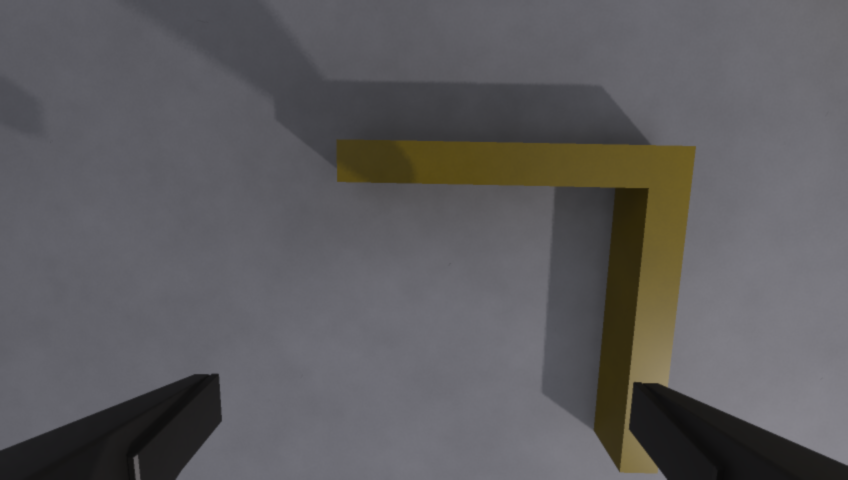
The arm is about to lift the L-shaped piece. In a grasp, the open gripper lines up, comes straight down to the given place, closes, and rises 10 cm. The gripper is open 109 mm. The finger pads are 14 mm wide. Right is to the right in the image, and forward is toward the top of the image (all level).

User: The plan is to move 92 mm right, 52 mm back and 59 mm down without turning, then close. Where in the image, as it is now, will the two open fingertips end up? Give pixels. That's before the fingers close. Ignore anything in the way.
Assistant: [516, 441] and [780, 447]

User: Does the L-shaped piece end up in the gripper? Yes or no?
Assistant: No

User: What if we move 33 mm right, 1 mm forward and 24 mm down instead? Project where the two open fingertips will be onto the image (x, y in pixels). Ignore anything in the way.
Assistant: [358, 355] and [700, 361]

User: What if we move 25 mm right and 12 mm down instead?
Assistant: [325, 376] and [698, 384]

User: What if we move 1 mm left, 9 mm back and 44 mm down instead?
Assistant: [275, 356] and [571, 362]

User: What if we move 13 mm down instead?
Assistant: [241, 374] and [610, 381]

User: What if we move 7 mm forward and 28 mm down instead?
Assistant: [259, 333] and [593, 339]

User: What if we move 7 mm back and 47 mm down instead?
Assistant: [280, 348] and [572, 354]
